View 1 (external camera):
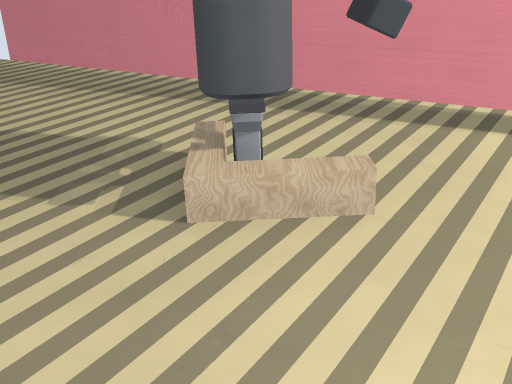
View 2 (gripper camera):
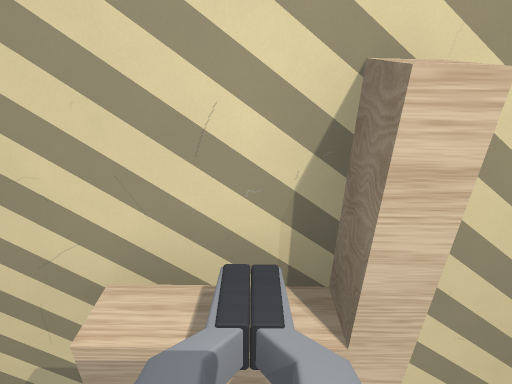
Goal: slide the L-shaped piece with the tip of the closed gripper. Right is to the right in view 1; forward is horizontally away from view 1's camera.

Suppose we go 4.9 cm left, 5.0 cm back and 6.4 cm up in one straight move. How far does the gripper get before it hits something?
About 1.3 cm
